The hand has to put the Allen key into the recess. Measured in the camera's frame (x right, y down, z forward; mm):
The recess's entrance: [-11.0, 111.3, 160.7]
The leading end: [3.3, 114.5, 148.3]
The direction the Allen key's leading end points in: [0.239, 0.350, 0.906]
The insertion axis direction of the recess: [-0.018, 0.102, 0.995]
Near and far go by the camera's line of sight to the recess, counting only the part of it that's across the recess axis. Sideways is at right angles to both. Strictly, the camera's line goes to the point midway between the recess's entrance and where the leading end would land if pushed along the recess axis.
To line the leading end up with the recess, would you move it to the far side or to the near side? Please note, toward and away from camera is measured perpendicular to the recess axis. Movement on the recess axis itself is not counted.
near side
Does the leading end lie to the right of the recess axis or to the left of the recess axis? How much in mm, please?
right, 14.1 mm
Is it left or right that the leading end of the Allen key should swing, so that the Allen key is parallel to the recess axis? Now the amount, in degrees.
left, 15 degrees
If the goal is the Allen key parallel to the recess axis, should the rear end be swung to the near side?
no
